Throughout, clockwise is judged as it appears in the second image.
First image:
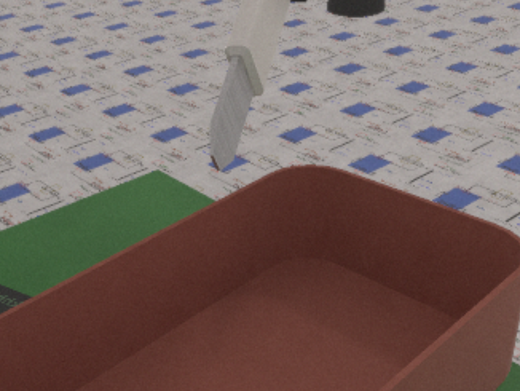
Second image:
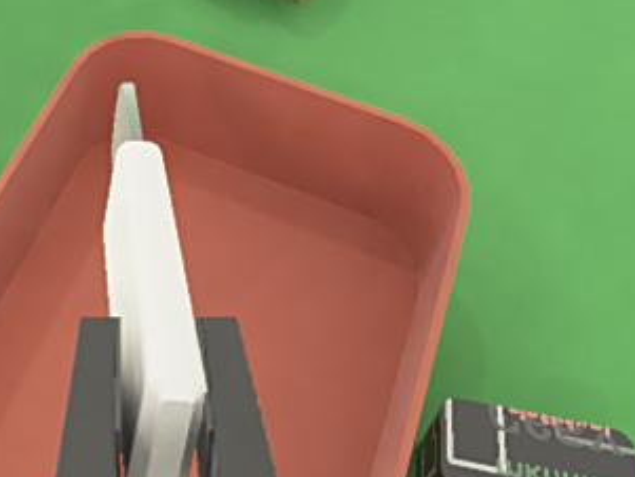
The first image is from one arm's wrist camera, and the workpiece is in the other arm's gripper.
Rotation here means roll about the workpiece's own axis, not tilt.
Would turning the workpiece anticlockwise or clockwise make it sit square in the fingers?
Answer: Anticlockwise
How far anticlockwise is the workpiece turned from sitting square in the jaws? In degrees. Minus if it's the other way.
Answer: -9
